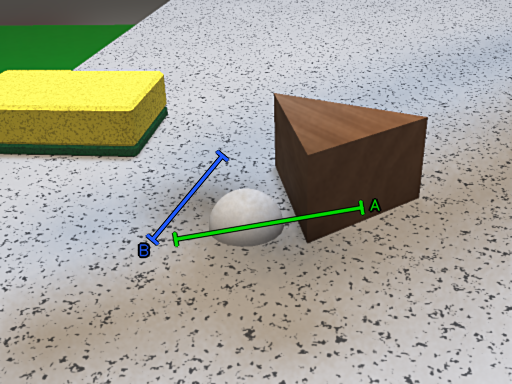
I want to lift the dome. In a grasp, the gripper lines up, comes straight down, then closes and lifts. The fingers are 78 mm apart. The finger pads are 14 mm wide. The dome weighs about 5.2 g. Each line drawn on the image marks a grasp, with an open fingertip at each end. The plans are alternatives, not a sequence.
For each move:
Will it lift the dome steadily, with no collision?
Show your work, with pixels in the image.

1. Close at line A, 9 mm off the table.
Open fingertips: (175, 239) and (361, 207)
Way in: a finger hits the triangular block at (358, 133).
Answer: No

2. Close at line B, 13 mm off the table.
Open fingertips: (152, 239) and (222, 155)
Way in: clear.
Between the pads: nothing. They close 8 mm to the side of it.
Answer: No
